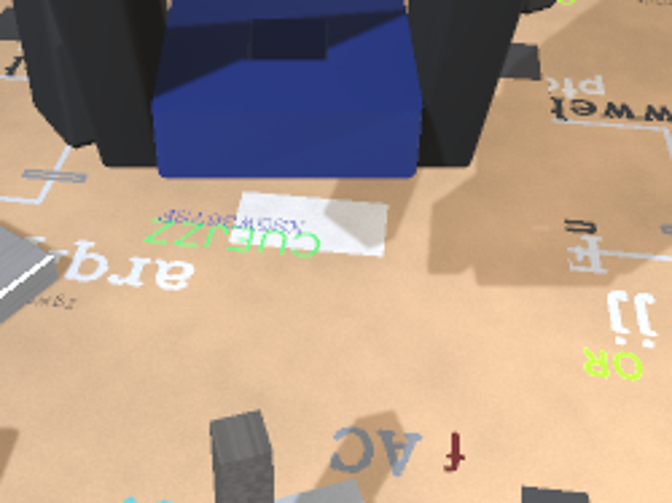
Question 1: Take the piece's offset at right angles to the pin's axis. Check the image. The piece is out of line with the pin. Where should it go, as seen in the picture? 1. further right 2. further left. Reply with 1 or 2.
2

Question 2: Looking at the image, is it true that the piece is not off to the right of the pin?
No

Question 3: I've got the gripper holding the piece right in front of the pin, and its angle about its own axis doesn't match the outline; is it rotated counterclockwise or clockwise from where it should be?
It's rotated 15° clockwise from where it should be.

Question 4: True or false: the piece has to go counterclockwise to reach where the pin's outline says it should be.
True.

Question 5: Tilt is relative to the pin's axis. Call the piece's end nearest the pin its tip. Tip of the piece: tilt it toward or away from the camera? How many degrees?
Toward, 2°

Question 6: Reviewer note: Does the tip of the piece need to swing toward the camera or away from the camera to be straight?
The tip needs to swing 2° toward the camera.
